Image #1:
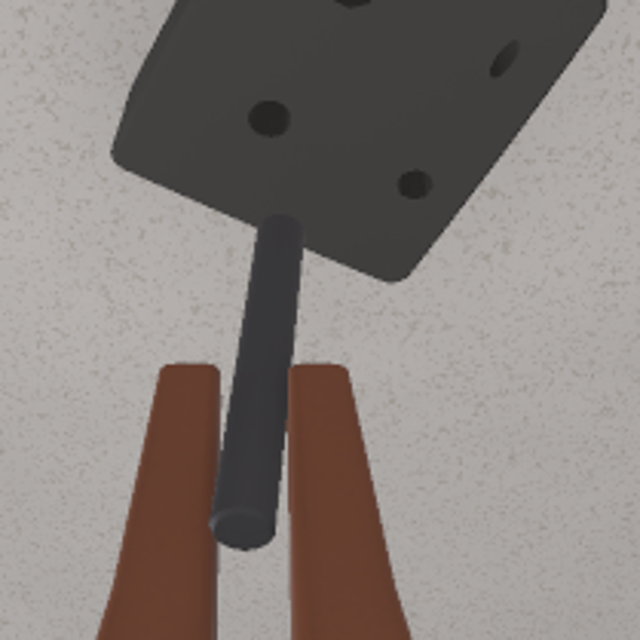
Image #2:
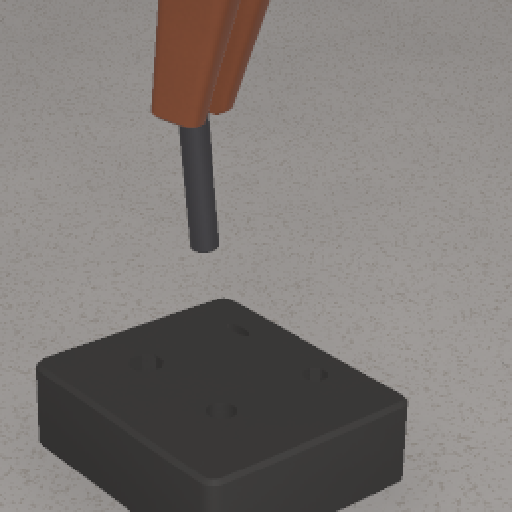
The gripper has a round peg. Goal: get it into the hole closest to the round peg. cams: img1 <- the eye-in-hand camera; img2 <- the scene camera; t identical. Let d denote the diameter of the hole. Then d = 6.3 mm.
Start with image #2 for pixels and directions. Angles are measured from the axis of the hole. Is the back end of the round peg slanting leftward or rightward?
It slants leftward.
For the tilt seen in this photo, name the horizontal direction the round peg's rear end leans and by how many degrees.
Left, 5°
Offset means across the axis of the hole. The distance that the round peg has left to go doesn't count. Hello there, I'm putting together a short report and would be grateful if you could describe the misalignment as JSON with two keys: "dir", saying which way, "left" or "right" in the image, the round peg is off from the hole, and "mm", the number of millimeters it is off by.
{"dir": "left", "mm": 3.4}
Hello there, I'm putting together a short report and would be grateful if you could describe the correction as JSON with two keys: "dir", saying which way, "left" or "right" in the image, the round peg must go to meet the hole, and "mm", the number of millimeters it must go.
{"dir": "right", "mm": 3.4}
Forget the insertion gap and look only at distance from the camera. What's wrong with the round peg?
Too far from the camera.
